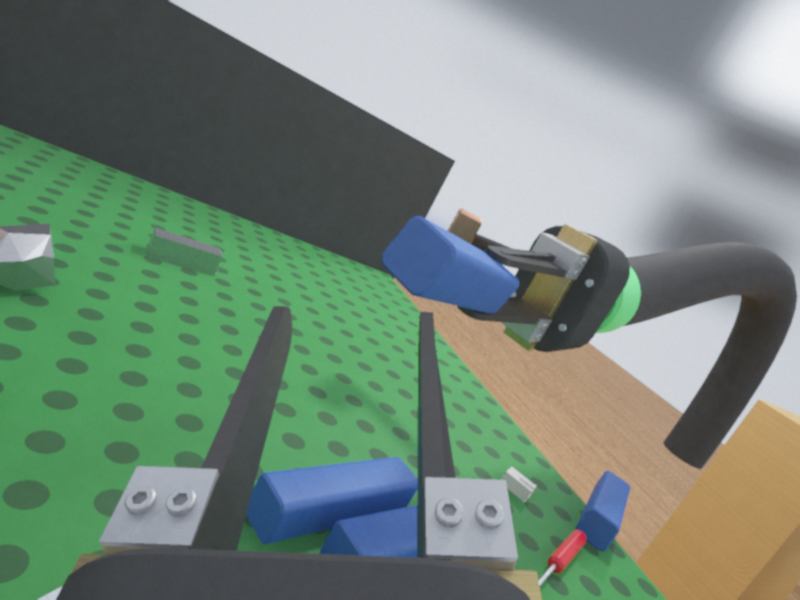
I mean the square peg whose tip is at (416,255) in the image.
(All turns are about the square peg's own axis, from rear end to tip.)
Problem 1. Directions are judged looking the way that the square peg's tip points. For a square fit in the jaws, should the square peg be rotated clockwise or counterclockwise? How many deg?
clockwise, 10.4°
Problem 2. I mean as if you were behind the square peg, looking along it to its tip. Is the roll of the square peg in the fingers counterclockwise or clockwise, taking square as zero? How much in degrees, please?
counterclockwise, 10.4°
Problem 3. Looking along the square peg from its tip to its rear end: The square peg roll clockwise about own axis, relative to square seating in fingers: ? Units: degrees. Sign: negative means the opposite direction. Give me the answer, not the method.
10.4
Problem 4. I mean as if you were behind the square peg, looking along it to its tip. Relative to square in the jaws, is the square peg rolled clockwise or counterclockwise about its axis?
counterclockwise
